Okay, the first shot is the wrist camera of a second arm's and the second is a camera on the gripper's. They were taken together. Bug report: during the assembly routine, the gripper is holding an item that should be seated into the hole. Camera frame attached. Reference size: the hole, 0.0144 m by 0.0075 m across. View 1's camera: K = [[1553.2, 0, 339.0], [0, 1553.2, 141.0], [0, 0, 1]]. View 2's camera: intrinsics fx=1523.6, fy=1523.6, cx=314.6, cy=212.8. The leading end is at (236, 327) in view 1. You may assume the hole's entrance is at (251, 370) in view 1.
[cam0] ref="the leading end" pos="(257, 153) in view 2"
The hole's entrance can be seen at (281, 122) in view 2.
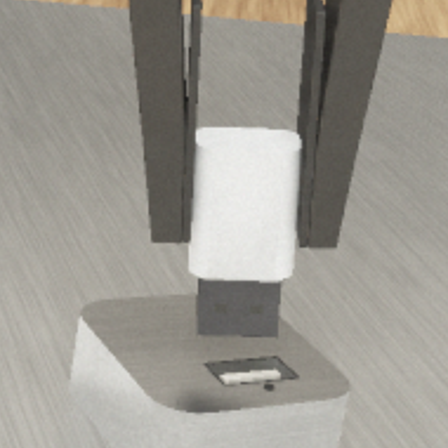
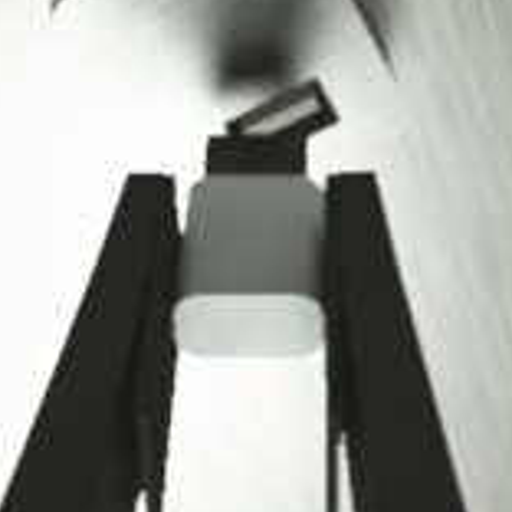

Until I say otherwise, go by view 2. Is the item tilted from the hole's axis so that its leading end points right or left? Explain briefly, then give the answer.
Leading end at (257, 153)
30 mm back along its center line: (250, 296)
If it were straight, that would be at (278, 283)
The difference has a component of 29.7 px left
At about 8.22 px/mm, that's 29.7 / 8.22 = 3.6 mm
Its tail end leans asin(3.6 / 30) = 7° that way, so its leading end points right
Answer: right
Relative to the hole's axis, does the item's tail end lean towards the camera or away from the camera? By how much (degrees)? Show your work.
Leading end at (257, 153)
30 mm back along its center line: (250, 296)
If it were straight, that would be at (278, 283)
The difference has a component of 8.8 px away from the camera
At about 6.53 px/mm, that's 8.8 / 6.53 = 1.3 mm
Its tail end leans asin(1.3 / 30) = 2° that way, so its leading end points towards the camera
Answer: 2° away
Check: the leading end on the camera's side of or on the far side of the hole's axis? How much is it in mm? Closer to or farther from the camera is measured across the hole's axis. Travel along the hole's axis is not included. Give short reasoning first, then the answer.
View 2: leading end at (257, 153), hole at (281, 122)
View 1: leading end at (236, 327), hole at (251, 370)
Let g be the gap along the axis, d the offset away from view 2's camera, and s the offset to the right in view 2
s ≈ -4.0 mm
In view 2 it looks 3.5 mm out along the axis: 0.52 g + 0.85 d + 0.02 s = 3.5
In view 1 it looks 7.0 mm out along the axis: 0.9 g - 0.43 d + 0.11 s = 7.0
Solving: g = 8.0 mm, d = -0.7 mm
Answer: 0.7 mm to the camera's side
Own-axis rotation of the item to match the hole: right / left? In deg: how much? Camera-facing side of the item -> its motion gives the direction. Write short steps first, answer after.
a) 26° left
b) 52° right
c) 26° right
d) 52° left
Across its leading end, its midline runs from (206, 153) to (309, 153)
Matched to the hole, that would run from (212, 171) to (304, 134)
So it's rolled about 26° right
Answer: a
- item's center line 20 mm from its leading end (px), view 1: (243, 224)
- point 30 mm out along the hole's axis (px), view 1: (281, 215)
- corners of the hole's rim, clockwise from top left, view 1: (206, 364), (276, 358), (296, 377), (225, 384)
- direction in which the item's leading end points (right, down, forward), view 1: [-0.08, 0.93, 0.37]
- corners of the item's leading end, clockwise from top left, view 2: (205, 131), (309, 131), (309, 174), (207, 174)
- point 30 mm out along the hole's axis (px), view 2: (304, 244)
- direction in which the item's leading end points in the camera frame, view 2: [0.00, -0.61, 0.79]
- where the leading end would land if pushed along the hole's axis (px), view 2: (253, 123)
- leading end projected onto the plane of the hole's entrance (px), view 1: (228, 367)
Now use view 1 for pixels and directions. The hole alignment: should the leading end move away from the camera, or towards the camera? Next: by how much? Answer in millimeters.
0.3 mm away
